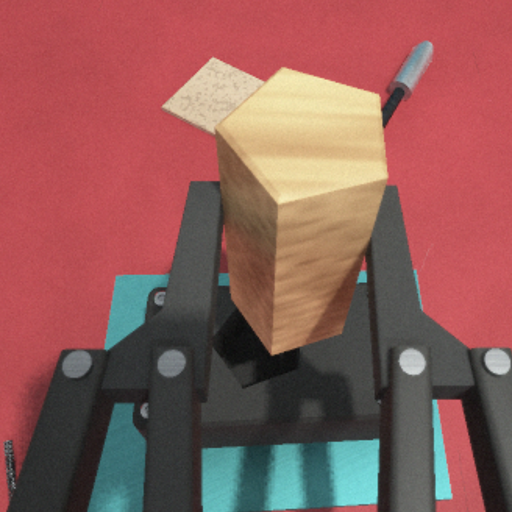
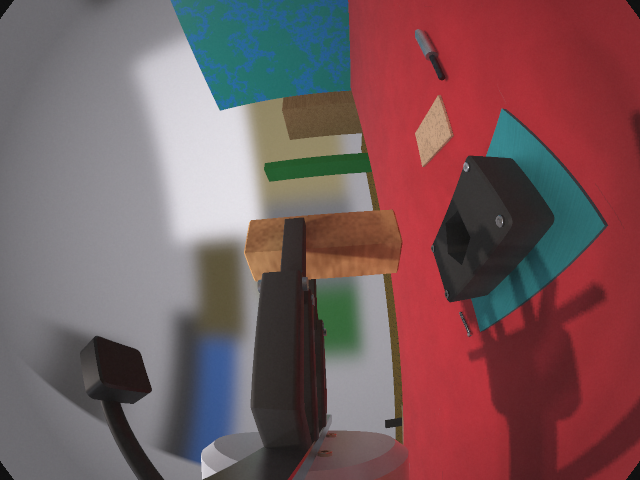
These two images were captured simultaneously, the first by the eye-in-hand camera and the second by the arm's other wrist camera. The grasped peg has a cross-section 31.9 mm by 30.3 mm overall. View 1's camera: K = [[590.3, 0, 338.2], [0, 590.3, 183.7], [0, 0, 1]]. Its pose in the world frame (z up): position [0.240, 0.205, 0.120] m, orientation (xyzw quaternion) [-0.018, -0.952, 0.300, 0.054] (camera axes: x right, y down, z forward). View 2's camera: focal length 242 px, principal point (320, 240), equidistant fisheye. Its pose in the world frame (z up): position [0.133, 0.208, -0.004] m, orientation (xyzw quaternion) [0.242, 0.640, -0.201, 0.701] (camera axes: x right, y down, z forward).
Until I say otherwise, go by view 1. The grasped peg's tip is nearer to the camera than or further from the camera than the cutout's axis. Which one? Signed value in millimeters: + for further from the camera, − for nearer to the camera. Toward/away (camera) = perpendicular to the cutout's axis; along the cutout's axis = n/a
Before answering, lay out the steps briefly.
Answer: View 1: tip at (291, 300), cutout at (259, 340)
View 2: tip at (394, 240), cutout at (456, 238)
Let g be the gap along the axis, d the offset away from view 1's camera, and s the offset to the right in view 1
s ≈ 9.8 mm
In view 1 it looks 9.9 mm out along the axis: 0.35 g + 0.94 d - 0.06 s = 9.9
In view 2 it looks 32.5 mm out along the axis: 0.88 g + 0.26 d - 0.4 s = 32.5
Solving: g = 42.8 mm, d = -4.8 mm
=> -4.8
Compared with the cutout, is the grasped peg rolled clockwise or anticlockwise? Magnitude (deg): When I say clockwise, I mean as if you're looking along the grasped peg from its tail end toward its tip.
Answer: 2° clockwise
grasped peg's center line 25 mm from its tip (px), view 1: (296, 258)
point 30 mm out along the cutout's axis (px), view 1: (257, 304)
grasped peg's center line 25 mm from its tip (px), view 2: (347, 244)
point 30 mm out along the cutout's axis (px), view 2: (411, 242)
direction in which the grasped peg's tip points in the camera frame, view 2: [1.00, -0.07, -0.05]
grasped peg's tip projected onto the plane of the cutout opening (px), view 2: (464, 234)
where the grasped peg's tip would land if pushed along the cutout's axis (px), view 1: (288, 352)
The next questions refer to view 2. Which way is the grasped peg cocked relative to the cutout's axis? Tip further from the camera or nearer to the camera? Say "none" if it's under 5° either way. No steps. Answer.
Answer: none
